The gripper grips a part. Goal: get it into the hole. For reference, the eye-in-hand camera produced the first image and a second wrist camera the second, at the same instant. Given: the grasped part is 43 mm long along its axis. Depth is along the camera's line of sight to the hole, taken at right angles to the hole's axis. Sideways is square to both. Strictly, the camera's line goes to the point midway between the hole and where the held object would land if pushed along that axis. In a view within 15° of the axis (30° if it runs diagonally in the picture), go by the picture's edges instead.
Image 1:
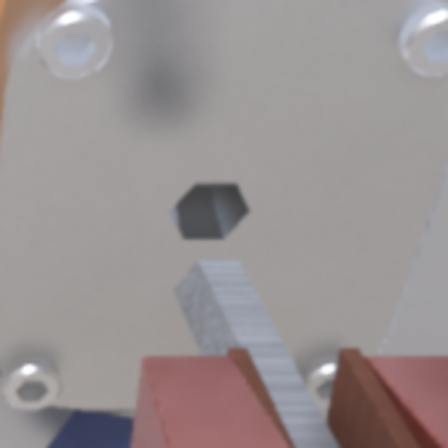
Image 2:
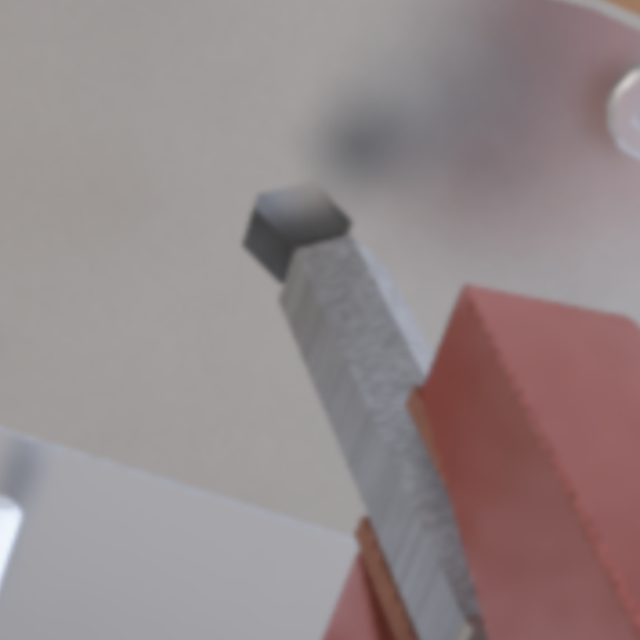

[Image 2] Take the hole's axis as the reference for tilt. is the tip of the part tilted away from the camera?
no

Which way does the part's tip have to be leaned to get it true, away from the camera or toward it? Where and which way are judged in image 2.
Away

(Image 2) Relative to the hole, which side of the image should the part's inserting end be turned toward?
Right

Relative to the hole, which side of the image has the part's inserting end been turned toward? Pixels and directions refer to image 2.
Left

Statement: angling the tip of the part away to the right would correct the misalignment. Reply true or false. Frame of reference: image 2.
true

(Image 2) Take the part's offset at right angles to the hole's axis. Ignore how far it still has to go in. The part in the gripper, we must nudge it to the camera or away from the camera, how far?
Away from the camera, 2.3 mm.

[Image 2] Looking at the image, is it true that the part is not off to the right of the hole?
No

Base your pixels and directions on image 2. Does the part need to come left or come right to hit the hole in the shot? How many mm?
Left, 2.9 mm
